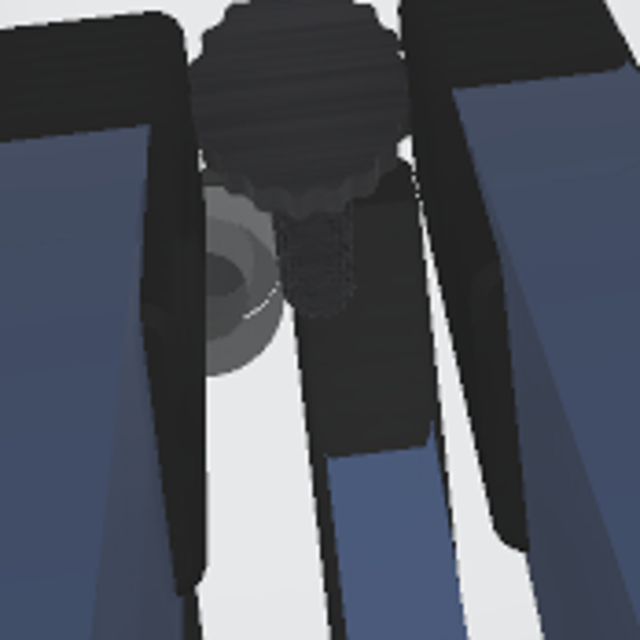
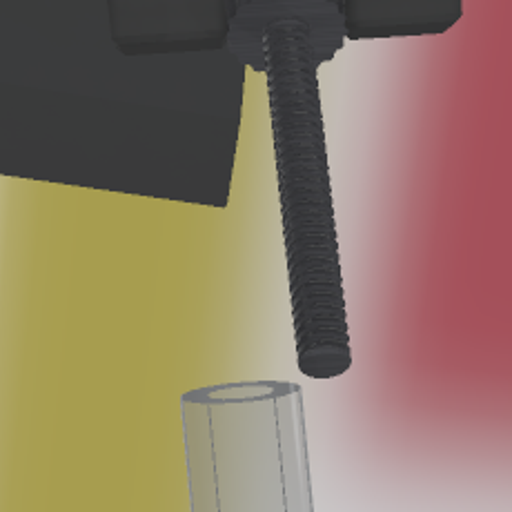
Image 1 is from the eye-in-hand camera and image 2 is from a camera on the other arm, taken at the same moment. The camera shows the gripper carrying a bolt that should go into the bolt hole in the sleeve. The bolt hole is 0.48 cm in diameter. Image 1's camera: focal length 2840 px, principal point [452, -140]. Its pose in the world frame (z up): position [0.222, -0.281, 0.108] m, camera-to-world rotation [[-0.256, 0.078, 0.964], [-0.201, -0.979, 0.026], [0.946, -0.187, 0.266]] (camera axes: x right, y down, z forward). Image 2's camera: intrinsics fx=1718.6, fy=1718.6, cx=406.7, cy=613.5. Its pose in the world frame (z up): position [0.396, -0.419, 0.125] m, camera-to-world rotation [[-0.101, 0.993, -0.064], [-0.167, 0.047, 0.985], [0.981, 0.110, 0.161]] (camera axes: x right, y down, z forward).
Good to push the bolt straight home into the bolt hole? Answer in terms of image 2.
No. Tilt the bolt's tail end 21 degrees to the near side, pivoting on its tip. Shift the bolt 6.1 mm left. Then slide it straight in.
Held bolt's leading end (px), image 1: [318, 283]
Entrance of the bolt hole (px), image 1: [204, 297]
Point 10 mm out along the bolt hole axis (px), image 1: [198, 320]
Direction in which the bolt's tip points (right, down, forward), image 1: [-0.02, 0.39, 0.92]
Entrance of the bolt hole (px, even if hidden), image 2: [240, 392]
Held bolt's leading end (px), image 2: [325, 365]
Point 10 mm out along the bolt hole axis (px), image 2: [227, 253]
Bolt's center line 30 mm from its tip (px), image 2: [286, 33]
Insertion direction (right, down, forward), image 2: [0.10, 0.99, -0.03]
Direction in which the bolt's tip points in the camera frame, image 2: [0.12, 0.92, -0.38]
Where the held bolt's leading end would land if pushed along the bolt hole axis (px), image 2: [327, 385]
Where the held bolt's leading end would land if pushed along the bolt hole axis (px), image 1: [318, 280]
